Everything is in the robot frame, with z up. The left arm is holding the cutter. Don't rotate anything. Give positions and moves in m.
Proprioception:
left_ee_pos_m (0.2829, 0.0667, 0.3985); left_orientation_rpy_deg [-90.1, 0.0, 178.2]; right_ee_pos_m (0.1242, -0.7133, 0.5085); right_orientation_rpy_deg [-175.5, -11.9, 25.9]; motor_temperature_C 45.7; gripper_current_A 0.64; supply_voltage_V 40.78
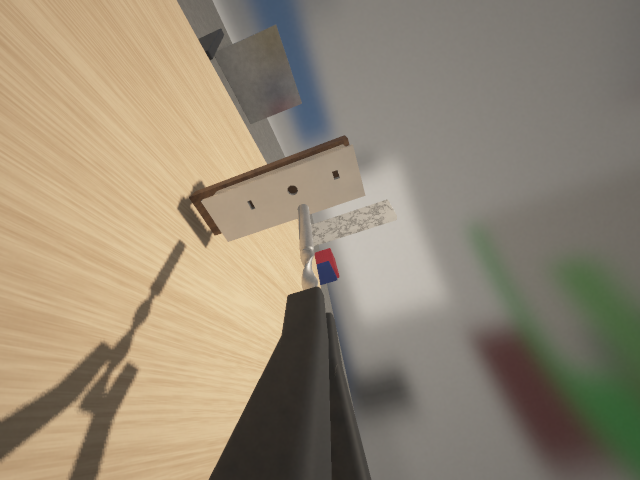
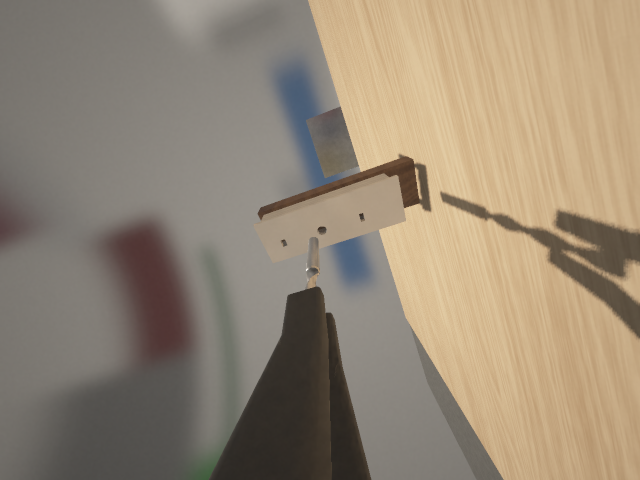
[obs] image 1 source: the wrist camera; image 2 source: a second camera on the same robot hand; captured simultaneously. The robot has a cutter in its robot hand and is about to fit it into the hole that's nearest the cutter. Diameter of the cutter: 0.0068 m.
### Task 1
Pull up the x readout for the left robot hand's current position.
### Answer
0.2829
